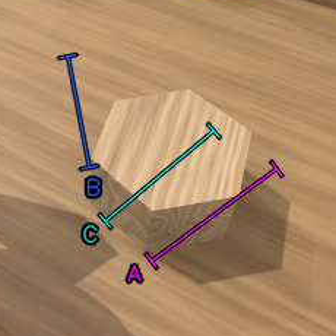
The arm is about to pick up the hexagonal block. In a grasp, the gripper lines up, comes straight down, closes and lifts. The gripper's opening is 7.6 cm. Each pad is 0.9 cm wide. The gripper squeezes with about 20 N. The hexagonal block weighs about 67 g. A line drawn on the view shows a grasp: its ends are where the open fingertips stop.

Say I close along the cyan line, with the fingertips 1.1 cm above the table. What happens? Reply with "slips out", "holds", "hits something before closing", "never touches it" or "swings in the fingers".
holds
